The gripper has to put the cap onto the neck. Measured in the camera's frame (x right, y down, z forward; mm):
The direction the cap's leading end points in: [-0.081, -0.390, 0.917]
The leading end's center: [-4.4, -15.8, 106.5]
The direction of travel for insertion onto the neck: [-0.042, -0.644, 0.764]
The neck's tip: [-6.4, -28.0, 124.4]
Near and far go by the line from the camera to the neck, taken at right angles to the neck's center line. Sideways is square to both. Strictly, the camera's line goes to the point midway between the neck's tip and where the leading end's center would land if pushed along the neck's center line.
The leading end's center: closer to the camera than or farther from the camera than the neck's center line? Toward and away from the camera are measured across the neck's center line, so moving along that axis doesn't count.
closer
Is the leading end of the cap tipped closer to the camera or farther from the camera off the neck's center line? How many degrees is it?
farther, 17 degrees
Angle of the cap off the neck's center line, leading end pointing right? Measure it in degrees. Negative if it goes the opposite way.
-2
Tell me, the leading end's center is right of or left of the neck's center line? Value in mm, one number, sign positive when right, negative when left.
1.1
